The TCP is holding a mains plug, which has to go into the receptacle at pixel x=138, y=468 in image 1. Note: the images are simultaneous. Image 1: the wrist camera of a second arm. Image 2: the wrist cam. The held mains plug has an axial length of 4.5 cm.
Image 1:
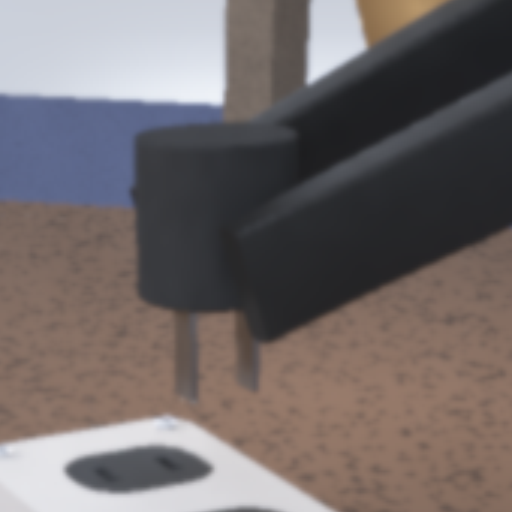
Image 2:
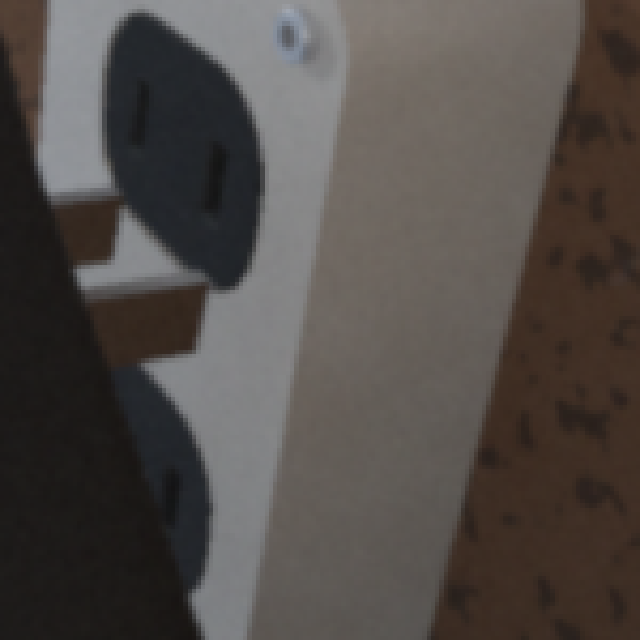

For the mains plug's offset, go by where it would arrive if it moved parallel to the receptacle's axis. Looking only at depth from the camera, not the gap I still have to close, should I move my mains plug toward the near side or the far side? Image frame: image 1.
Toward the near side.

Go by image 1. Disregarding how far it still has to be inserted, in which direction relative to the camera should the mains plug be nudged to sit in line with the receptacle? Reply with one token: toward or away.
toward

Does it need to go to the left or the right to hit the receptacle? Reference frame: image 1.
left

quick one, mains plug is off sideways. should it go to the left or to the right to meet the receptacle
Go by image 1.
to the left

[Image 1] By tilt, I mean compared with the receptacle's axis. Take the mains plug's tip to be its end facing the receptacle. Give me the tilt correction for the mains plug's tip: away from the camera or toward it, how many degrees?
Away from the camera, 2.4°
